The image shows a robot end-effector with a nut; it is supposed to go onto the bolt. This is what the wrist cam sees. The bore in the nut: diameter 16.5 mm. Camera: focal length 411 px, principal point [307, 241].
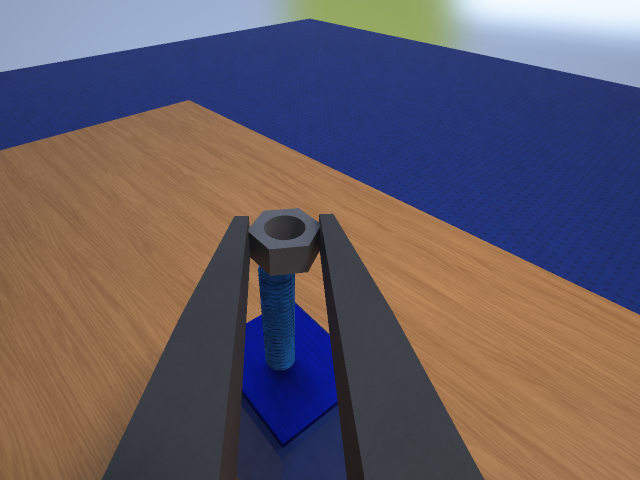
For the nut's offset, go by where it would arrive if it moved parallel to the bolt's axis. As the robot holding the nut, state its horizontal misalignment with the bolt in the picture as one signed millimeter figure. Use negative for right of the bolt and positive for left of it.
-4.0 mm
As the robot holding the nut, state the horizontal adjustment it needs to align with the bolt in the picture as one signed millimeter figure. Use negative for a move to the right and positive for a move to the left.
+4.0 mm
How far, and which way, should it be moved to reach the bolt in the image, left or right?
4.0 mm left
